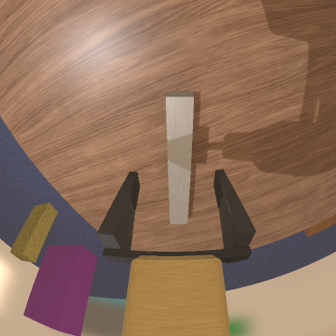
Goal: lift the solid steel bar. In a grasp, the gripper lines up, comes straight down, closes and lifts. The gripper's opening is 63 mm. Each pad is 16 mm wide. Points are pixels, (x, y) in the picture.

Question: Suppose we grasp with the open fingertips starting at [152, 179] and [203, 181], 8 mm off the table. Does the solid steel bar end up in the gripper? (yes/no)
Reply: yes
